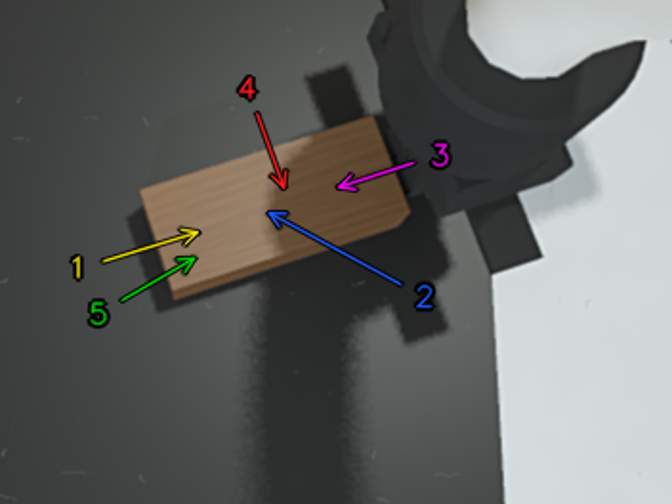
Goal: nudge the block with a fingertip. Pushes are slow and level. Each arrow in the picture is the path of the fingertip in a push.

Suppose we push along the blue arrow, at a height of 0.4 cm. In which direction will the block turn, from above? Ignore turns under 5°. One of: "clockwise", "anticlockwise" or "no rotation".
anticlockwise
